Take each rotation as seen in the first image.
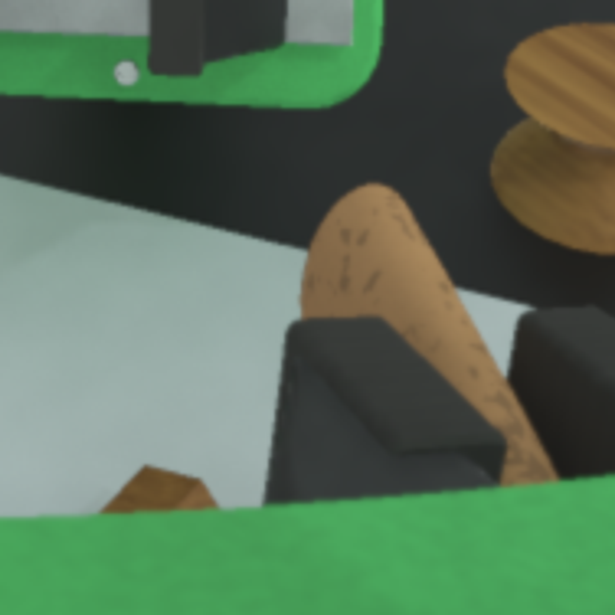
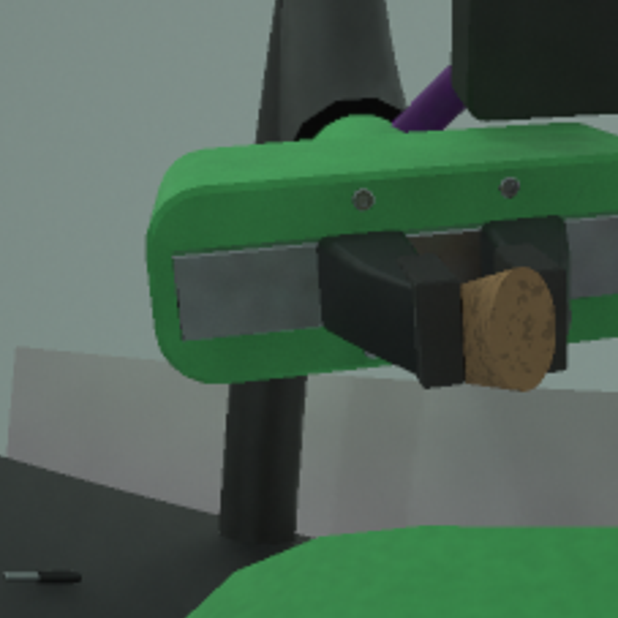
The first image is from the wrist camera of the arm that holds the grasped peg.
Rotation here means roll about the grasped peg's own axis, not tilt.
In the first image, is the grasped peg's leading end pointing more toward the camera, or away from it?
Away
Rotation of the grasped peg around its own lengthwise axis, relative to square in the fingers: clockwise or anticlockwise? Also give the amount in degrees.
Anticlockwise, 7 degrees
